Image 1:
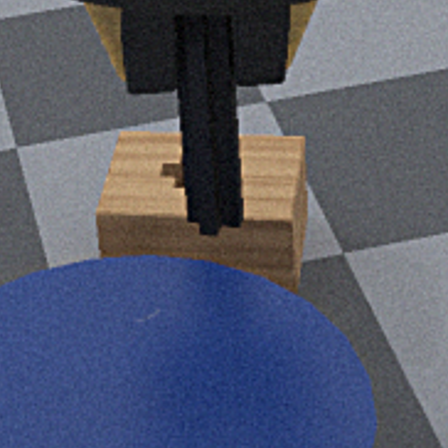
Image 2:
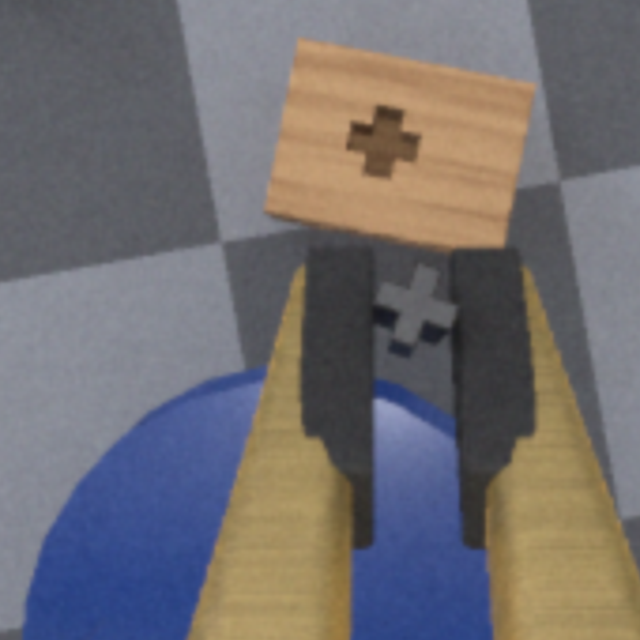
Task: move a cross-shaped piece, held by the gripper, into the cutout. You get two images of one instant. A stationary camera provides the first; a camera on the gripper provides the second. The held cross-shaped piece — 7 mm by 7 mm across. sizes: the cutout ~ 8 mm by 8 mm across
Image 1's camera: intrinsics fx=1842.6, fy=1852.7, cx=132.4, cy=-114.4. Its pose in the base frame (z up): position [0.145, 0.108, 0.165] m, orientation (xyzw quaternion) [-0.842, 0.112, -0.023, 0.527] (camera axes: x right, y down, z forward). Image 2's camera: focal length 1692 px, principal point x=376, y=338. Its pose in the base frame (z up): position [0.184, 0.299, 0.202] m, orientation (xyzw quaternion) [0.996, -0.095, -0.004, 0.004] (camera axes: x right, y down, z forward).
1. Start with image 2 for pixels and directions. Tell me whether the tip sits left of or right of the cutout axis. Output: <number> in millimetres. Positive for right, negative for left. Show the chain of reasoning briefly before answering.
Tip at x=409, y=325, cutout at x=383, y=142
Gap along the axis ≈ 6.2 mm
Pushed straight in, it lands at x=408, y=325
Its miss has a component of 25.0 px right
Scale that way ≈ 8.98 px/mm
Offset = 25.0 / 8.98 = 2.8 mm
Answer: 2.8
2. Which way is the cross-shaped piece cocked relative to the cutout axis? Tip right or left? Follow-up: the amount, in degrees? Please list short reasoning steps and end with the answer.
Tip at x=409, y=325
30 mm back along its center line: x=413, y=311
If it were straight, that would be at x=412, y=325
The difference has a component of 1.1 px right
At about 11.11 px/mm, that's 1.1 / 11.11 = 0.1 mm
Its top leans asin(0.1 / 30) = 0° that way
Answer: 0°
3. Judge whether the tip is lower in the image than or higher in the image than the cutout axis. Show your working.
Tip at x=409, y=325, cutout at x=383, y=142
Gap along the axis ≈ 6.2 mm
Pushed straight in, it lands at x=408, y=325
Its miss has a component of 183.1 px down in the image
Scale that way ≈ 8.98 px/mm
Offset = 183.1 / 8.98 = 20.4 mm
Answer: lower
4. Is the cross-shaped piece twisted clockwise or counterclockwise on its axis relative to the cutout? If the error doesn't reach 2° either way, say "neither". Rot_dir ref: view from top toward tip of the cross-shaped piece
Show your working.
Across its tip, its midline runs from x=378, y=314 to x=439, y=335
Matched to the cutout, that would run from x=377, y=318 to x=441, y=331
So it's rolled about 8° clockwise
Answer: clockwise
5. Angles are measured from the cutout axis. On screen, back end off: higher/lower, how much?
Higher, 2°
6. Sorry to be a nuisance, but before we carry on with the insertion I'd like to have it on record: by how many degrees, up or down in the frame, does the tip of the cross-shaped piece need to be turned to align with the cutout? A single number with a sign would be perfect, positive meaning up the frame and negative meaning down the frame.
+2°
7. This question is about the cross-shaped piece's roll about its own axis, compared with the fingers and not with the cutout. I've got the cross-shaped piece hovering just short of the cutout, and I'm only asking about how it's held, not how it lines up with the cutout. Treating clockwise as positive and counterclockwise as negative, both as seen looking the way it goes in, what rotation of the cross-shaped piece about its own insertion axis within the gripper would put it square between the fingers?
-19°
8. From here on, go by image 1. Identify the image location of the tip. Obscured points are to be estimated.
x=215, y=221
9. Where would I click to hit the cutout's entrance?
x=189, y=171
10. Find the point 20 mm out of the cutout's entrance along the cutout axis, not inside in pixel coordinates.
x=179, y=49
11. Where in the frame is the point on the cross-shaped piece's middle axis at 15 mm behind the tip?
x=208, y=120
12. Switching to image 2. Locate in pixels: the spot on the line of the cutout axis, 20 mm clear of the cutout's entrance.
x=382, y=120
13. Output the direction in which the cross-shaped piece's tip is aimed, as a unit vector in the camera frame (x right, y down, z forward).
[0.00, 0.03, 1.00]
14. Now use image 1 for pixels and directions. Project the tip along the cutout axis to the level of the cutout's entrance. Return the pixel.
x=218, y=260
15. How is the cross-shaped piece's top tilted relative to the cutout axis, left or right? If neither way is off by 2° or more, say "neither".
neither
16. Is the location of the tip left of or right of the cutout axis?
right
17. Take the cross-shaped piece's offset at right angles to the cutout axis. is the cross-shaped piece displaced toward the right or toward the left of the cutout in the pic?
toward the right
